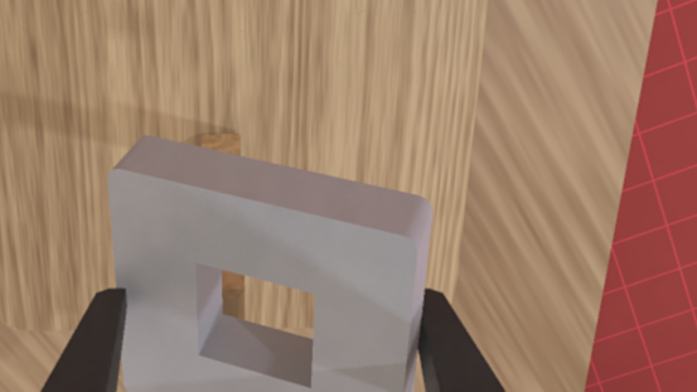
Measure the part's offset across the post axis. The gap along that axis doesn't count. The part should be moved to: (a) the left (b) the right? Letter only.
a

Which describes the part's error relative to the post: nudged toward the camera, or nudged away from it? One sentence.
It's nudged toward the camera.

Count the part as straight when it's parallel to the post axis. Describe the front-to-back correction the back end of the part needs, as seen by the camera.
Leaning toward the camera

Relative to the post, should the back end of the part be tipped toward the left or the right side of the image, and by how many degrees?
Toward the right side, 23 degrees
